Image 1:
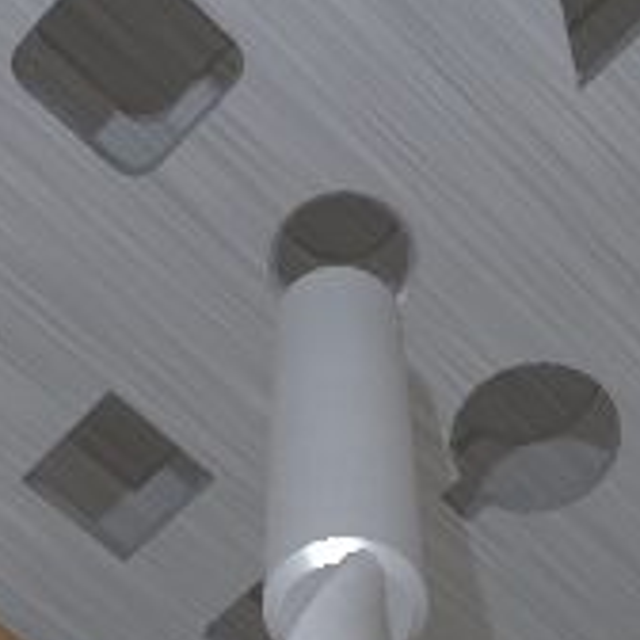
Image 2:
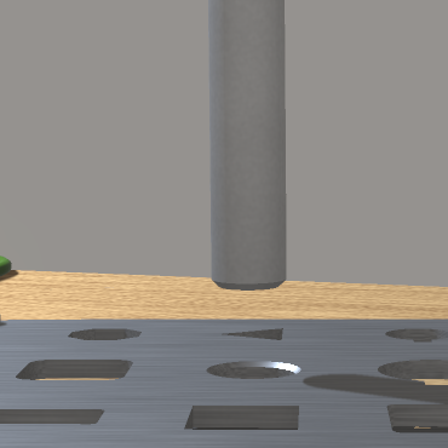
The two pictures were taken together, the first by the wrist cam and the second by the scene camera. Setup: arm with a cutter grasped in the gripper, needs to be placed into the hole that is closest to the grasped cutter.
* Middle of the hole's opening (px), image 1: (343, 263)
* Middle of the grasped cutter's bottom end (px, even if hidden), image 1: (337, 320)
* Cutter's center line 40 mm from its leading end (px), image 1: (344, 560)
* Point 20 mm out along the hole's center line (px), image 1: (347, 356)
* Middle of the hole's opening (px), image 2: (253, 369)
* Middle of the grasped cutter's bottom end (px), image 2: (249, 286)
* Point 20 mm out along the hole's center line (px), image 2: (252, 237)
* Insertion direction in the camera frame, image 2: [0.01, 1.00, 0.09]
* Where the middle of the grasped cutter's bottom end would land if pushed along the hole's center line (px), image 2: (249, 370)
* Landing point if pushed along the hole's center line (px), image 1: (336, 263)
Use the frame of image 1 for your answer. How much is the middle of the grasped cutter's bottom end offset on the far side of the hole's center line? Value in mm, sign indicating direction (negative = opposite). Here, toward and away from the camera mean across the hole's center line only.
-0.1
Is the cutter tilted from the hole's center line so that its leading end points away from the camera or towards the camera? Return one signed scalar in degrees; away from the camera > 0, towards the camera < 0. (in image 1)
0
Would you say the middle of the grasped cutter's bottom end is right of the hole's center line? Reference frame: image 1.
No
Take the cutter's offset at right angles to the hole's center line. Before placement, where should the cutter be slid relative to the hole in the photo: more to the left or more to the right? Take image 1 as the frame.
It should be slid more to the right.
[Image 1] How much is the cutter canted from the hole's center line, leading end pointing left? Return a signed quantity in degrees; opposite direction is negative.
0
